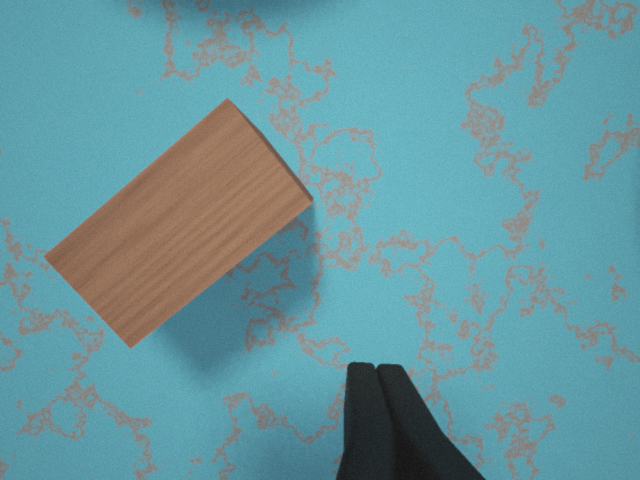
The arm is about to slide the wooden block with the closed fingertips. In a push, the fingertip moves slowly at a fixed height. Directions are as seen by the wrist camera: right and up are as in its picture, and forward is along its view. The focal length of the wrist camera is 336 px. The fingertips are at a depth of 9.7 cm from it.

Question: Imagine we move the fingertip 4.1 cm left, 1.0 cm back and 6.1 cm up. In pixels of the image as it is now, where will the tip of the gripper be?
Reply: [221, 174]

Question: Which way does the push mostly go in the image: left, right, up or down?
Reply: up

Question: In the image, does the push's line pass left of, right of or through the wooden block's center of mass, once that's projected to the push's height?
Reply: Right of it

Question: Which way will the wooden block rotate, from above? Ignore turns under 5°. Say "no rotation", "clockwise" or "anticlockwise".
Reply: anticlockwise
